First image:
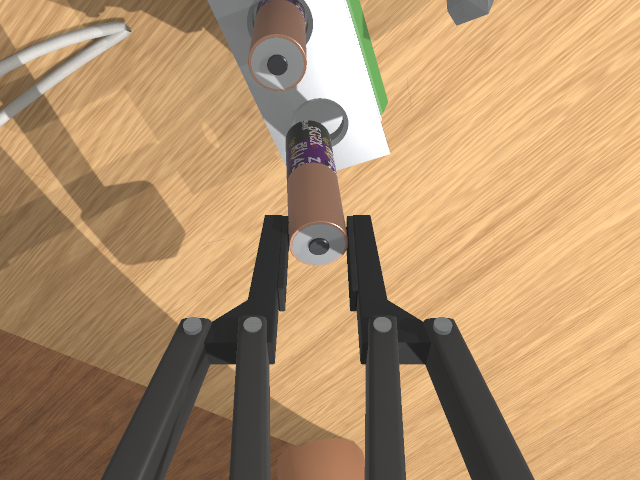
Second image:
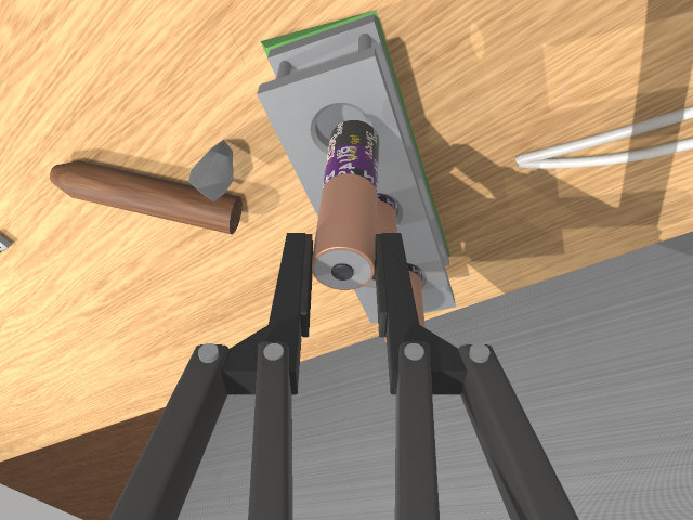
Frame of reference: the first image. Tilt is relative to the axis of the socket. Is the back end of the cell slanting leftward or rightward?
It slants rightward.
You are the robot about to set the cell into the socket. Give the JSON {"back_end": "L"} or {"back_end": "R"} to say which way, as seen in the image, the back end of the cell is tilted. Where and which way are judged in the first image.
{"back_end": "R"}
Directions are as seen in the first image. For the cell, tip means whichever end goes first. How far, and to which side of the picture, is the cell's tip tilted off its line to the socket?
2° to the left
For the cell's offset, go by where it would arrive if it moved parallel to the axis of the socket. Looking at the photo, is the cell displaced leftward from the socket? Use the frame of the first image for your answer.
Yes
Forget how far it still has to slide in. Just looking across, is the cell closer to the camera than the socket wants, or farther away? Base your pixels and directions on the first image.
farther away
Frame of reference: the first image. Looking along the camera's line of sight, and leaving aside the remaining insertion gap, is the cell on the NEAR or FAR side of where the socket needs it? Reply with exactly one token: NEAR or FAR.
FAR
